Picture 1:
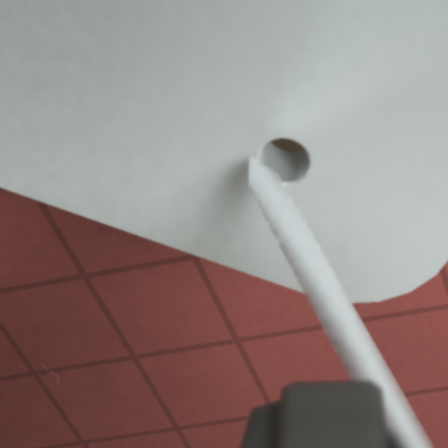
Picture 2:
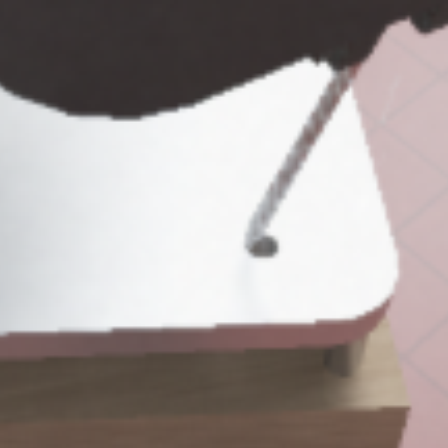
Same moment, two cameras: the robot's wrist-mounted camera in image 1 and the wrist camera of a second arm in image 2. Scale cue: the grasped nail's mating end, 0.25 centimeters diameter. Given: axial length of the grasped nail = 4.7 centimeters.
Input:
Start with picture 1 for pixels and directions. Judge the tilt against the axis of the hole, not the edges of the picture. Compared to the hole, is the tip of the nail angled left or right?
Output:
Left.

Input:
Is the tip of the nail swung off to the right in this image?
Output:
No.

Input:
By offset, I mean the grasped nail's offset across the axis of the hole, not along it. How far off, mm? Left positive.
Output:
2.7 mm

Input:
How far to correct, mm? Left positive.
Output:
-2.7 mm
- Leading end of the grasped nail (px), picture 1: [251, 159]
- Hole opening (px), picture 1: [284, 161]
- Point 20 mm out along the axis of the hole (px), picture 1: [257, 309]
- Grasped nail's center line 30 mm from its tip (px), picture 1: [375, 385]
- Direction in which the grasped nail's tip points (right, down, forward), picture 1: [-0.39, -0.60, 0.69]
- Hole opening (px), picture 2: [262, 245]
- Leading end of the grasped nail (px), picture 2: [243, 250]
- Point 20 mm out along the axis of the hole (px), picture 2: [280, 138]
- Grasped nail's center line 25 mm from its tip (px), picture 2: [329, 100]
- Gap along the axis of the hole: 0.2 mm
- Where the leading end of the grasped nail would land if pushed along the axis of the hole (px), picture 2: [243, 251]
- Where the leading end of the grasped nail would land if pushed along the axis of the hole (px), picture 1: [251, 158]

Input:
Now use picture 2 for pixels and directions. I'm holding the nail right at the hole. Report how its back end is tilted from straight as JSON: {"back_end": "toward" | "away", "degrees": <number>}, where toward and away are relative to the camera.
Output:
{"back_end": "away", "degrees": 14}

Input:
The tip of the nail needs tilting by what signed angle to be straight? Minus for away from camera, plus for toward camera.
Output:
-14°

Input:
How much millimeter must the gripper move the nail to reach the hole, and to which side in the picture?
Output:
2.2 mm to the right
